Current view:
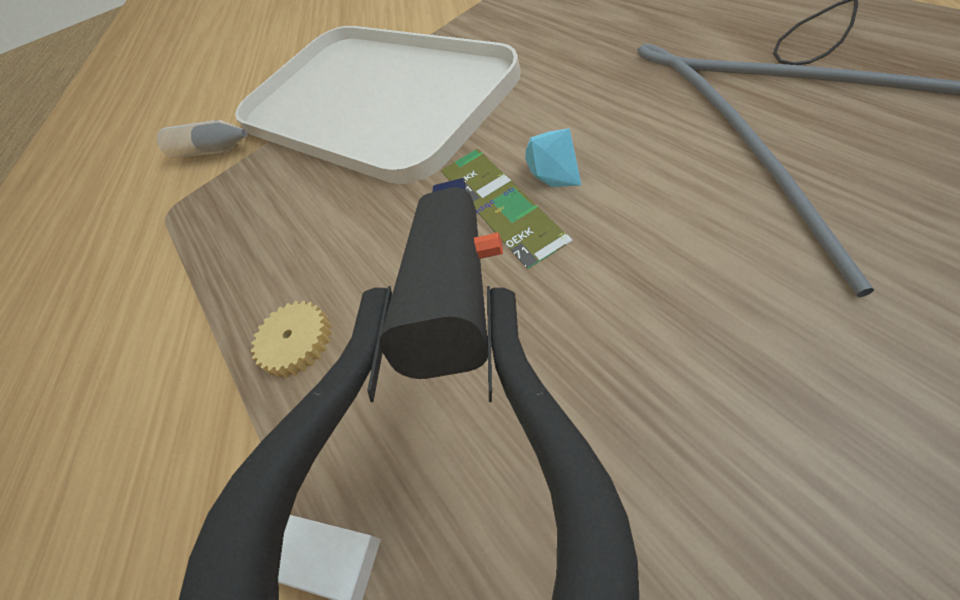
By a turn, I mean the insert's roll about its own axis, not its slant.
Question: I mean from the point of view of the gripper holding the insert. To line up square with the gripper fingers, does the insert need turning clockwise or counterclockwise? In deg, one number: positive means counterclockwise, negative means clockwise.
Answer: -15
